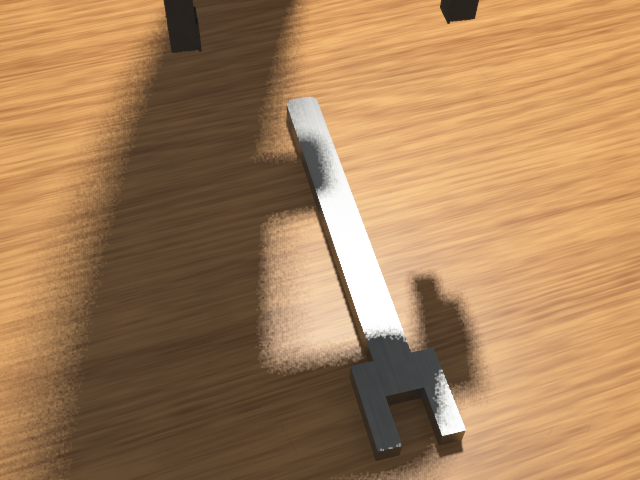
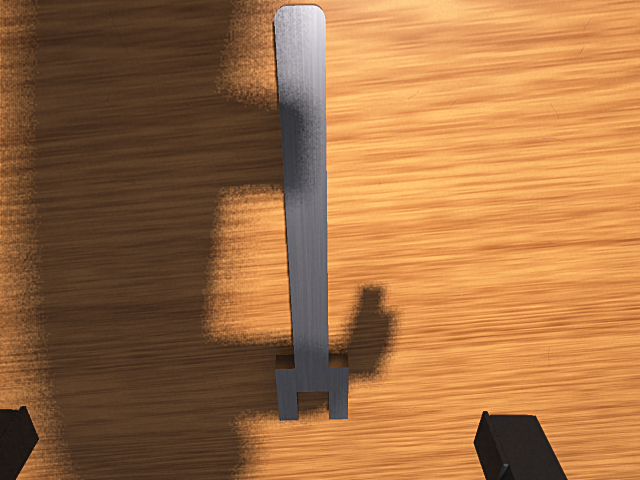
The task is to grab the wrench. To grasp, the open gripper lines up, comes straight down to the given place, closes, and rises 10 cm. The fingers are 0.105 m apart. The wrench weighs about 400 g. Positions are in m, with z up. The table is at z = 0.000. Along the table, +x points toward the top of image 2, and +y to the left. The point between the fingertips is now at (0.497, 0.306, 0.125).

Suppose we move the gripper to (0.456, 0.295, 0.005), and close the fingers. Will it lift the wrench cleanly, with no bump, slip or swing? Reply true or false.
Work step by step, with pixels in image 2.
Open fingertips: (203, 275) and (412, 279)
Their height above the table: 0.005 m
Way in: clear.
The fingers overlap it by 0.006 m from their tips.
Width at the pads: 0.018 m
Once gripped, the pads press on it head-on.
Weight: about 400 g
Center of mass: (308, 275), 0.001 m horizontally from the middle of where it's gripped
The pads can hold that.
Answer: true
